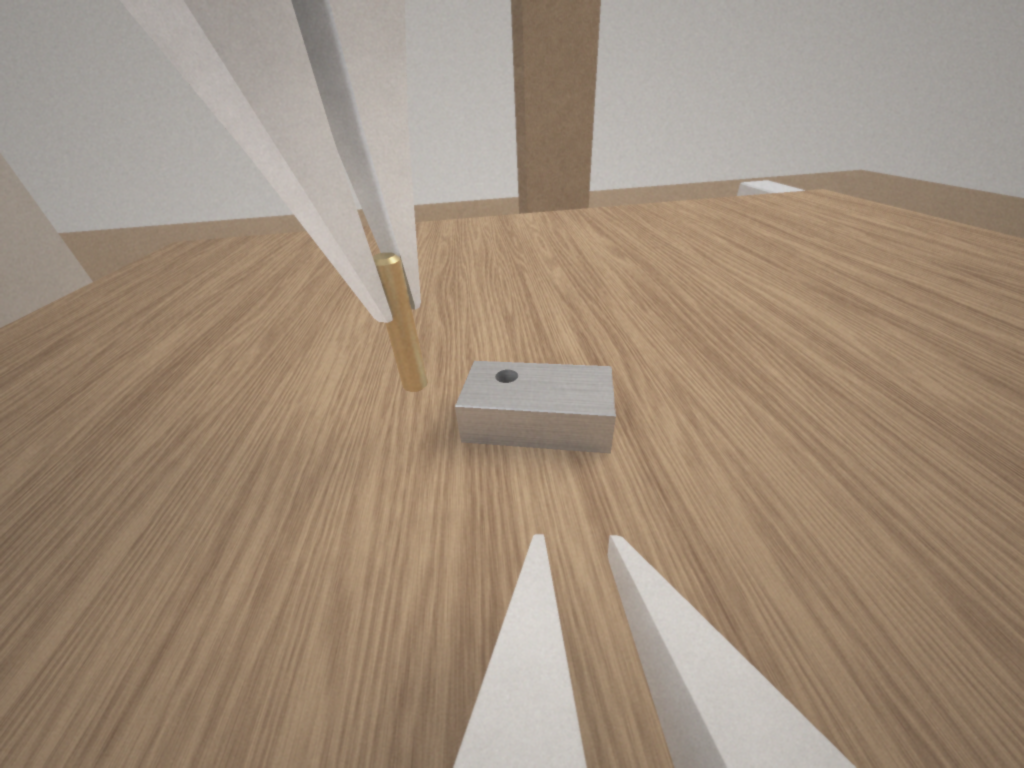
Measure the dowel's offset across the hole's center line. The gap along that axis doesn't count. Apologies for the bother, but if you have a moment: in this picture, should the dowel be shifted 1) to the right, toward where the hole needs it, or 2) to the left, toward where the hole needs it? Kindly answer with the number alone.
1
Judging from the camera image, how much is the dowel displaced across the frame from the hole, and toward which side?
39.2 mm toward the left
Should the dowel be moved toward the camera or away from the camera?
away from the camera
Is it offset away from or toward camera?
Toward
